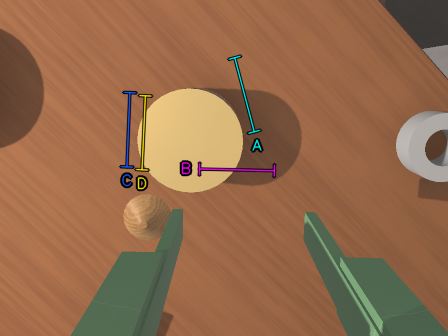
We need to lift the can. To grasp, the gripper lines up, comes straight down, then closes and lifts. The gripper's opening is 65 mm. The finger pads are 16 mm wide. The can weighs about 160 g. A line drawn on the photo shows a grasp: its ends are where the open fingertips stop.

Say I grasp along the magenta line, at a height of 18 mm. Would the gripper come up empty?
Yes
